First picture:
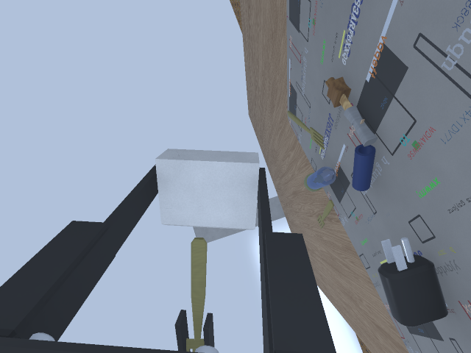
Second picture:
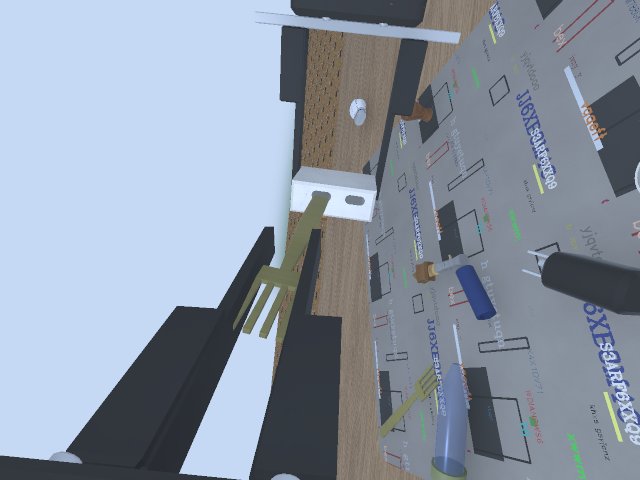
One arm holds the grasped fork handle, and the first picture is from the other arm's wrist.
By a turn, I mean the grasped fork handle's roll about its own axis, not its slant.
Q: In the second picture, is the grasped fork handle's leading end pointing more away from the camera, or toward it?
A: Away

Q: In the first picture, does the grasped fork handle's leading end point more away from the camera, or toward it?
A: Toward

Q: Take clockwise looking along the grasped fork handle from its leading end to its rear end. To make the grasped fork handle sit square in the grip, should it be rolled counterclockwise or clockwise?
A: Clockwise
